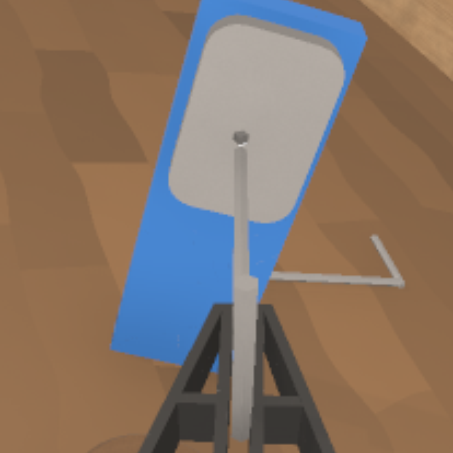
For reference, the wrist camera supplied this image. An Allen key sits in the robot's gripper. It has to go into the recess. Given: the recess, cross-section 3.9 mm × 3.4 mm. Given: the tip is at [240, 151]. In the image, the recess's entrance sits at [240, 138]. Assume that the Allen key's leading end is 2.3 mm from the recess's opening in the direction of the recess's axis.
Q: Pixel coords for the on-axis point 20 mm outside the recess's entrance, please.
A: [240, 183]
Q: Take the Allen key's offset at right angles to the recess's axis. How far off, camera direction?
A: 2 mm too far from the camera.
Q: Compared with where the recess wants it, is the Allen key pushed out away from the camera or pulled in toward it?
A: Pushed out
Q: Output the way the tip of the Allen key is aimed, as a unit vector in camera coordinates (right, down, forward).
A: [0.05, -0.68, 0.73]
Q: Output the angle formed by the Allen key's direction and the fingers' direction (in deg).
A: 3 degrees
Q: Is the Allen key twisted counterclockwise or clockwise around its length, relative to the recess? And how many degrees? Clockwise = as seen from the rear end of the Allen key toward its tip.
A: Can't tell exactly from this view: probably between 4 degrees clockwise and 37 degrees counterclockwise. I'd look again from closer, or from another side.
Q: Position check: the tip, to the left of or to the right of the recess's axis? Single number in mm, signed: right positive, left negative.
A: 0
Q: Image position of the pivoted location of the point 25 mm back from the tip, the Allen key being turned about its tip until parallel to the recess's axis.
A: [239, 212]
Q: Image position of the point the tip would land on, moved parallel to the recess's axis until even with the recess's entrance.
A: [240, 147]
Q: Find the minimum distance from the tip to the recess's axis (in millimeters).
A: 2 mm
